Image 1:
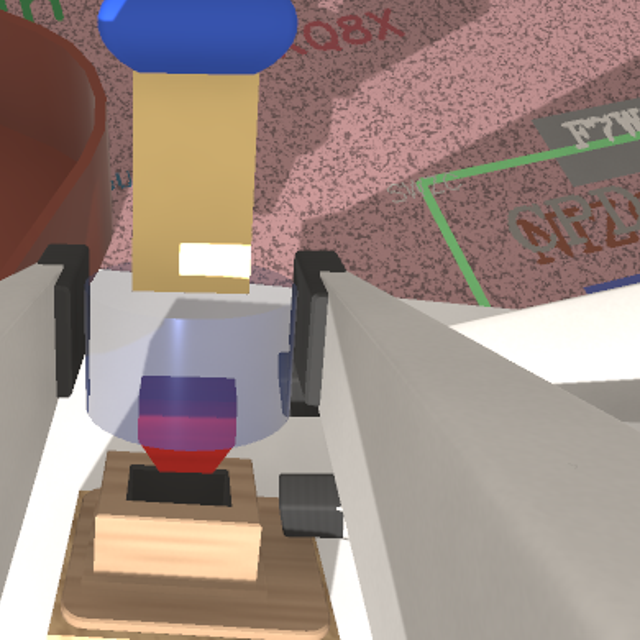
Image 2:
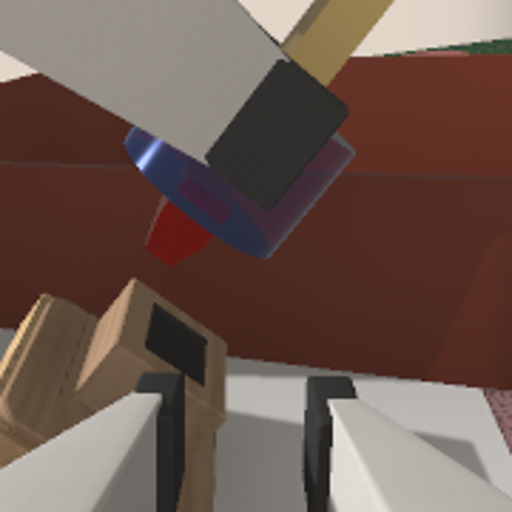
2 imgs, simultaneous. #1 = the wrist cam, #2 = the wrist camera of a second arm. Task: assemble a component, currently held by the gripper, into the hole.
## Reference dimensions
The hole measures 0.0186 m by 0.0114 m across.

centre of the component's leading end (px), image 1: [186, 464]
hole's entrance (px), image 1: [179, 484]
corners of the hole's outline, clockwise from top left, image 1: [133, 466], [225, 471], [228, 504], [129, 498]
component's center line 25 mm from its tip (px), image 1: [189, 331]
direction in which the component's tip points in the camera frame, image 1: [-0.02, 0.96, 0.29]
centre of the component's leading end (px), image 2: [159, 249]
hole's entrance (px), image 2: [177, 342]
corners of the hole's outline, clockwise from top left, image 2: [156, 305], [204, 338], [201, 383], [147, 347]
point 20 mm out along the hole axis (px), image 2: [246, 261]
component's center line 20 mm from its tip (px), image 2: [230, 156]
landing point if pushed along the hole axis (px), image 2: [117, 302]
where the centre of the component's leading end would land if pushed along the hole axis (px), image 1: [181, 526]

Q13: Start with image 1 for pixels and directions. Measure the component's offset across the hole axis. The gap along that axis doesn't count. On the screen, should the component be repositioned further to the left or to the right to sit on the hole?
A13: It should be repositioned further to the left.

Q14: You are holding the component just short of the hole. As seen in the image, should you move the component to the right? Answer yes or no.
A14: No

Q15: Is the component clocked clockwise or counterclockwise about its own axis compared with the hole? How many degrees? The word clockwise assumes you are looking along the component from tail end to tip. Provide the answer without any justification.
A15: 1 degree clockwise

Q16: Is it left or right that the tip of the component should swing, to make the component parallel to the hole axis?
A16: left

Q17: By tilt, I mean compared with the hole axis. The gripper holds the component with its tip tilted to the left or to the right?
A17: The tip is tilted to the right.

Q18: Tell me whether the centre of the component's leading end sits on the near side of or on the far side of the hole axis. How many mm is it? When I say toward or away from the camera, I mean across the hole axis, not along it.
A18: 13.3 mm to the near side

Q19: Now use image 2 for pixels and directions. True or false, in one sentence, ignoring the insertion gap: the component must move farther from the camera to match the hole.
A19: True, it must move farther from the camera.
